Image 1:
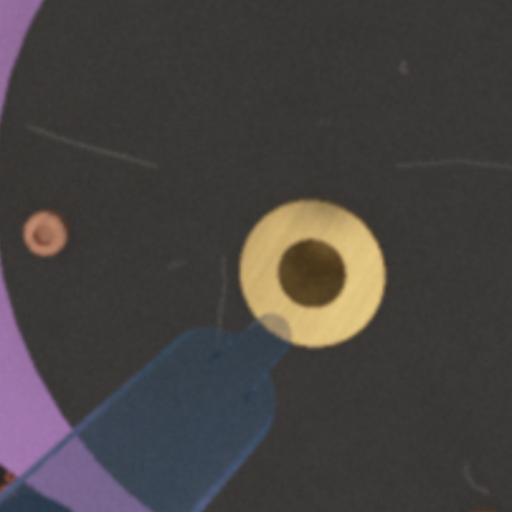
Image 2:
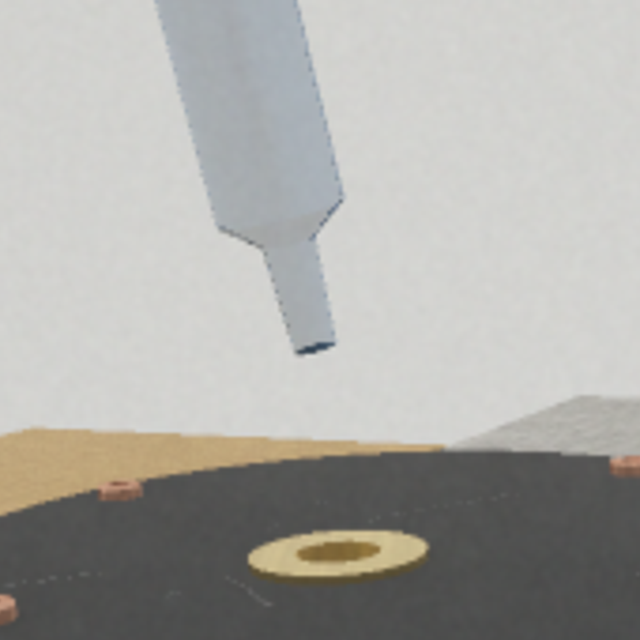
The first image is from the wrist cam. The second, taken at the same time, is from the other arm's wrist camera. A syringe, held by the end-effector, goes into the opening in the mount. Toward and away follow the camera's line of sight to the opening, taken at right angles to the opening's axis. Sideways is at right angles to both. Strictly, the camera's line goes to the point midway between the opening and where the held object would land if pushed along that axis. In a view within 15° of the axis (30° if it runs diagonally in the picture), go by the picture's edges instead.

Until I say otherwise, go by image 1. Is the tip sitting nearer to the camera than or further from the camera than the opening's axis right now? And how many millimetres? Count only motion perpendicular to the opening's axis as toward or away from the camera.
1 mm nearer
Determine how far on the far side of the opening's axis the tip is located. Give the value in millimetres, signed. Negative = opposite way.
-1
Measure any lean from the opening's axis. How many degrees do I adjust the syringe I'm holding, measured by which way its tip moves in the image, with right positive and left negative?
-10°
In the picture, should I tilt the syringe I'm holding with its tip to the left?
Yes
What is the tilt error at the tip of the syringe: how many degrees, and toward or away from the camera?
6° toward the camera
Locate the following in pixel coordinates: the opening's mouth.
(311, 273)
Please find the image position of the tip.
(273, 332)
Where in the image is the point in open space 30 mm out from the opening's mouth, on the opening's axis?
(260, 378)
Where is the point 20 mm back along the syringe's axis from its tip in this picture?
(191, 416)
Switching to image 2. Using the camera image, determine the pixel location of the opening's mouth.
(338, 551)
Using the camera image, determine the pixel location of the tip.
(315, 348)
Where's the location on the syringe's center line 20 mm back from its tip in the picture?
(267, 161)
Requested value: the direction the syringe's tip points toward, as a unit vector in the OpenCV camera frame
[0.21, 0.92, 0.32]
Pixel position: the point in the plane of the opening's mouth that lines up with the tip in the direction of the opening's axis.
(329, 549)
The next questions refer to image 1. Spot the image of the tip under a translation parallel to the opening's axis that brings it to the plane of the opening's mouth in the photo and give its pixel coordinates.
(310, 261)
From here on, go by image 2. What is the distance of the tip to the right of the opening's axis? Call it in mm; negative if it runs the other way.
-1
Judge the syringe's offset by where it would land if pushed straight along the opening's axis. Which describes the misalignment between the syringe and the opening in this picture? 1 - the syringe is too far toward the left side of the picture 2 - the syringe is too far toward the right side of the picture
1
